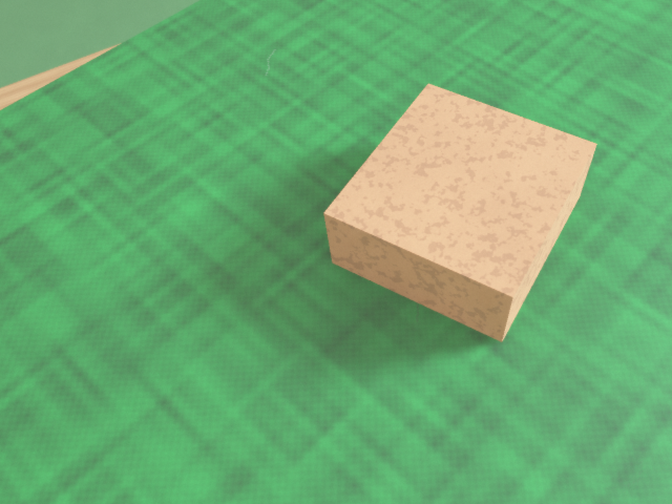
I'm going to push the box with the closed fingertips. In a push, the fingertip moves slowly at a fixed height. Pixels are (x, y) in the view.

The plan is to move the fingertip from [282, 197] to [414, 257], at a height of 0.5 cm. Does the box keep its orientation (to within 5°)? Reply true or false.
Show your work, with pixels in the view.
In the view, it goes mostly right.
The center of mass is at [462, 204]. Projected to the push's height, it's at [461, 217].
The push's line passes below the center of mass.
Pushing right, below the center of mass, turns it counterclockwise.
Answer: false
